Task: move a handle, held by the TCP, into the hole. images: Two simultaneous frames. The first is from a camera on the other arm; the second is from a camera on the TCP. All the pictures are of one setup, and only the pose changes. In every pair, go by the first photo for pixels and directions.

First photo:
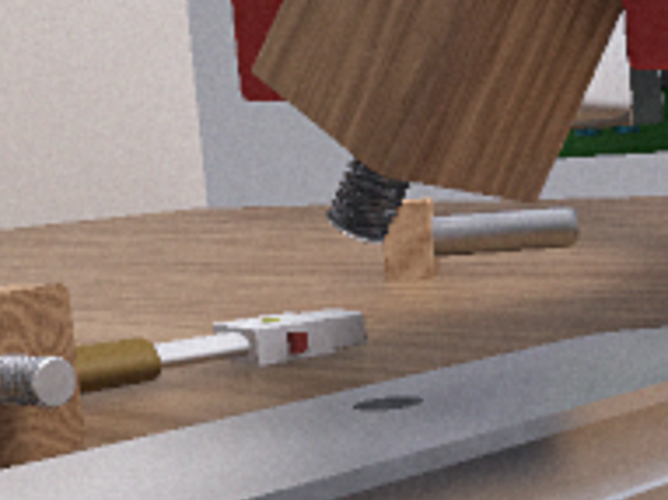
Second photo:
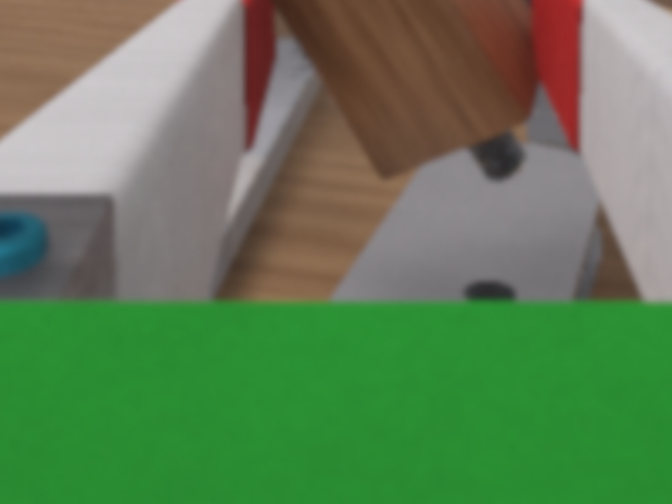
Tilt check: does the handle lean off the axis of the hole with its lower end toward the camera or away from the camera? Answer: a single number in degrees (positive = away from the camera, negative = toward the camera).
+16.2

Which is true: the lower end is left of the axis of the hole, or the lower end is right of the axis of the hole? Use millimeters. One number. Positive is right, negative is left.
-2.2

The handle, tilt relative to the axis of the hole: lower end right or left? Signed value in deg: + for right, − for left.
-27.9
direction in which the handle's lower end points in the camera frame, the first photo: [-0.44, 0.85, 0.29]

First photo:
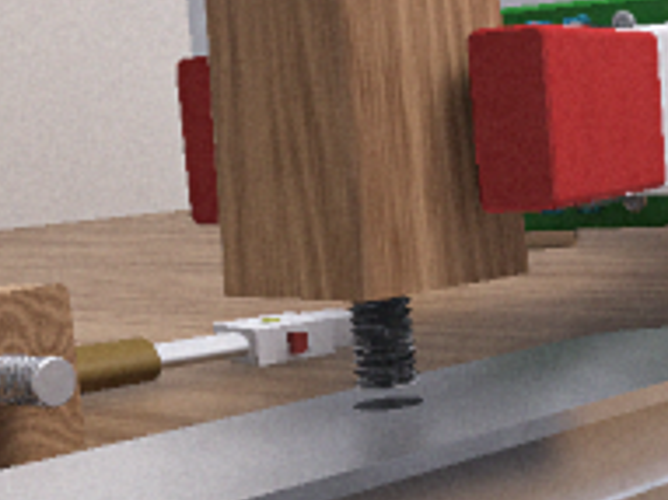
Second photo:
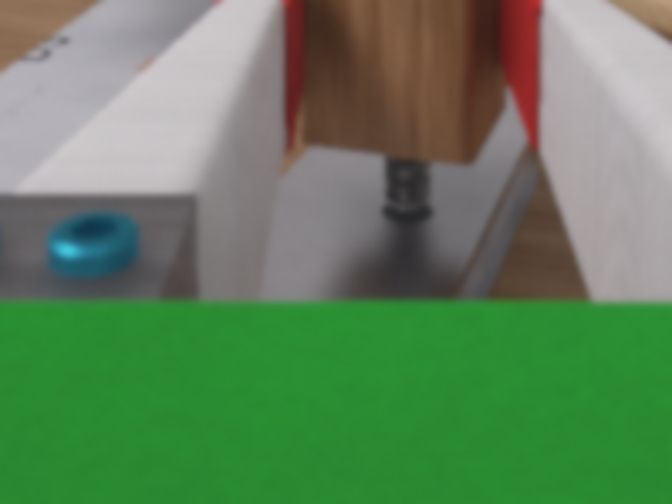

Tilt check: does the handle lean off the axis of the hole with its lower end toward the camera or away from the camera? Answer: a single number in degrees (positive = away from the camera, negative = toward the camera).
0.0

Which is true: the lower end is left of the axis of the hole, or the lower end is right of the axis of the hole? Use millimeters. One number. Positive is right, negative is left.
0.0

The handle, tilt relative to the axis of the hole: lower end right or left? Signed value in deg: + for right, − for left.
0.0
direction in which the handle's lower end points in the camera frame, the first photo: [0.07, 0.99, 0.13]
